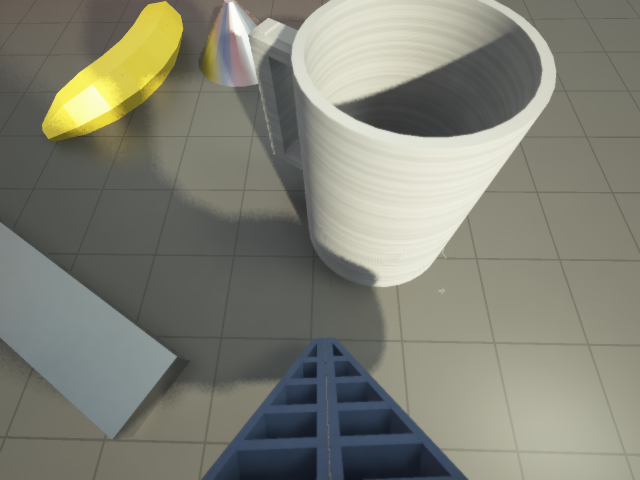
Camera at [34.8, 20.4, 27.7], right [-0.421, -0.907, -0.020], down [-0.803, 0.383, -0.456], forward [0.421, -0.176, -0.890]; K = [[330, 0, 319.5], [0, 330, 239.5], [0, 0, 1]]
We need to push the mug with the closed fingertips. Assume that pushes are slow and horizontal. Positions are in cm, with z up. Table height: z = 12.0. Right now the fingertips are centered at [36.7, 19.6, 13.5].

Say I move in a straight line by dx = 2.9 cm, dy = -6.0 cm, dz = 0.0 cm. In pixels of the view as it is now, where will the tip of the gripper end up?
[412, 240]

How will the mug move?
It slides, and turns counterclockwise by about 30° (seen from above).
